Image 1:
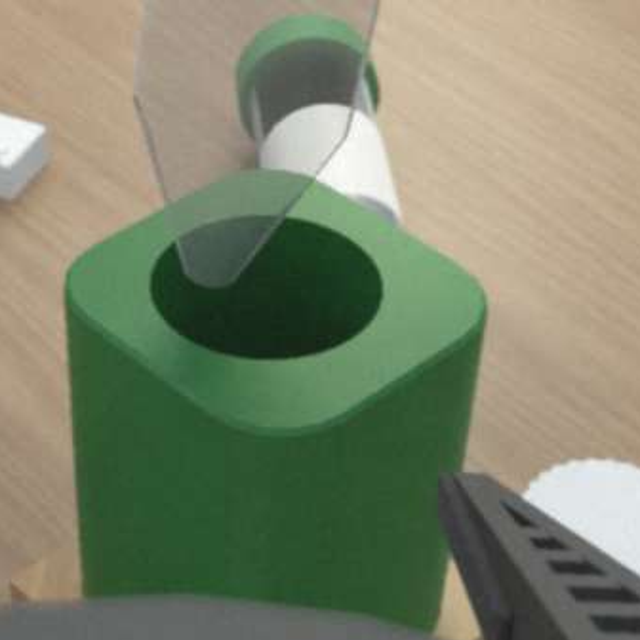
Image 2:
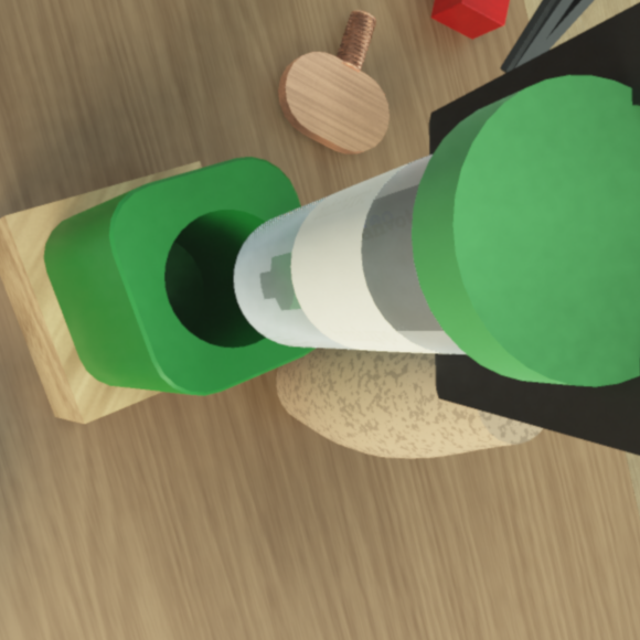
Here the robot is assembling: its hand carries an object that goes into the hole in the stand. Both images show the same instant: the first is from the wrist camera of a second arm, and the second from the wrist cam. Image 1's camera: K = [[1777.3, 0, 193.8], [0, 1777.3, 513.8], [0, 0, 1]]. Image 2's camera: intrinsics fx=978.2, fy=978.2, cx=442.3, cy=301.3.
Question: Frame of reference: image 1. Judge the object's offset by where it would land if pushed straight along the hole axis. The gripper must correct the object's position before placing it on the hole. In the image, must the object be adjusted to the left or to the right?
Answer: To the right
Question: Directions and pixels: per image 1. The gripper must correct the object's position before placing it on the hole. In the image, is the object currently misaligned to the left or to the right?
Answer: To the left
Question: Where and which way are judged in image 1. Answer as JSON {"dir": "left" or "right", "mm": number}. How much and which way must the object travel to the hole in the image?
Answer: {"dir": "right", "mm": 7.6}
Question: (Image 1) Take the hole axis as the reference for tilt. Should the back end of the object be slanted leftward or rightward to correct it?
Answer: It should be slanted leftward.
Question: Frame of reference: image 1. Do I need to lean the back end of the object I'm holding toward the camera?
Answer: Yes.
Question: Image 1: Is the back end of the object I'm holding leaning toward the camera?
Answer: No.
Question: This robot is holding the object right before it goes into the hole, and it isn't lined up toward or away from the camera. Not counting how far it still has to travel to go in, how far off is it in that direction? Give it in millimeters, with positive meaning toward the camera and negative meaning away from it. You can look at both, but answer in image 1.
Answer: +1.8 mm
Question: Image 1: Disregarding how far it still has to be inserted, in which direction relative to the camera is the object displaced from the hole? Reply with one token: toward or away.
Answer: toward
